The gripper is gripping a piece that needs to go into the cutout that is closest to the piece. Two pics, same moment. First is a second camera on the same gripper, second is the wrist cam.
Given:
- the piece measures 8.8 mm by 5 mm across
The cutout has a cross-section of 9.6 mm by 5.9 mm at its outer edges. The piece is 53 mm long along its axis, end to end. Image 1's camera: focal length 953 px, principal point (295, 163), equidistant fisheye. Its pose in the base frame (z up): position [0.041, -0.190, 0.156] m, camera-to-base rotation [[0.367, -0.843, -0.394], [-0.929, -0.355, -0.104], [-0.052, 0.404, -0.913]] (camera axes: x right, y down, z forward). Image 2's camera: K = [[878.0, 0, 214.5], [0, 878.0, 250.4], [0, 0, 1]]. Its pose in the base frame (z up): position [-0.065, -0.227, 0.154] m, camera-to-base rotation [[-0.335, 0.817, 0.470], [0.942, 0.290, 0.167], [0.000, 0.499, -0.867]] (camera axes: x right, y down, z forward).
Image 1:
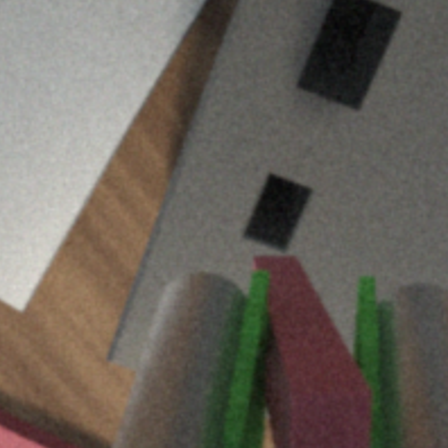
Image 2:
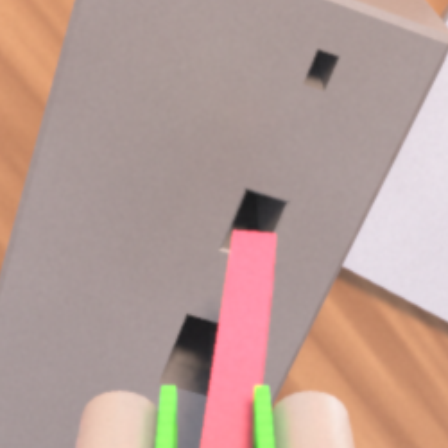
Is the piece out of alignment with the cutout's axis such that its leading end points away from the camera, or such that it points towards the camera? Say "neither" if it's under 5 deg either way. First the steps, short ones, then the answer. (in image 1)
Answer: If it were straight, the piece would be seen about 32° from end-on
It's seen about 12° from end-on
Its back end leans 32 - 12 = 20° towards the camera, so its leading end points away from the camera
Answer: away

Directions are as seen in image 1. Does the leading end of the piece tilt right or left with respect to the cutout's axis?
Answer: left

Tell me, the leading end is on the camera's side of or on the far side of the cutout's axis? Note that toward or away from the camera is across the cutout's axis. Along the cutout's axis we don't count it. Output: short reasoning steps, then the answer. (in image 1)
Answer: Image 1: leading end at (273, 292), cutout at (277, 213)
Image 2: leading end at (254, 254), cutout at (254, 226)
Let g be the gap along the axis, d the offset away from image 1's camera, and s the offset to the right in image 1
s ≈ 0.9 mm
In image 1 it looks 9.2 mm out along the axis: 0.46 g + 0.89 d - 0.01 s = 9.2
In image 2 it looks 3.4 mm out along the axis: 0.48 g - 0.86 d - 0.17 s = 3.4
Solving: g = 13.5 mm, d = 3.4 mm
Answer: far side

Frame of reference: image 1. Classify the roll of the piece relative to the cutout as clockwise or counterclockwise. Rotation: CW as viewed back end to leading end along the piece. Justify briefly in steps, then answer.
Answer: Across its leading end, its midline runs from (252, 292) to (295, 292)
Matched to the cutout, that would run from (253, 285) to (293, 299)
So it's rolled about 20° counterclockwise
Answer: counterclockwise
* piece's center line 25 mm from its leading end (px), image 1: (292, 347)
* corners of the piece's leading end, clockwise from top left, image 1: (253, 255), (296, 255), (294, 329), (251, 328)
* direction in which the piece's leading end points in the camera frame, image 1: [-0.09, -0.07, 0.99]
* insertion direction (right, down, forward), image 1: [0.05, -0.40, 0.91]
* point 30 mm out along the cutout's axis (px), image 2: (264, 359)
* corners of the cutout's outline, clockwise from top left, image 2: (246, 190), (287, 203), (261, 261), (222, 249)
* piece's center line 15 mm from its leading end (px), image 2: (241, 358)
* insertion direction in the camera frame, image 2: [0.00, -0.50, 0.87]
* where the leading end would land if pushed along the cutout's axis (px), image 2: (250, 203)
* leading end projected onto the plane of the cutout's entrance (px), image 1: (281, 237)
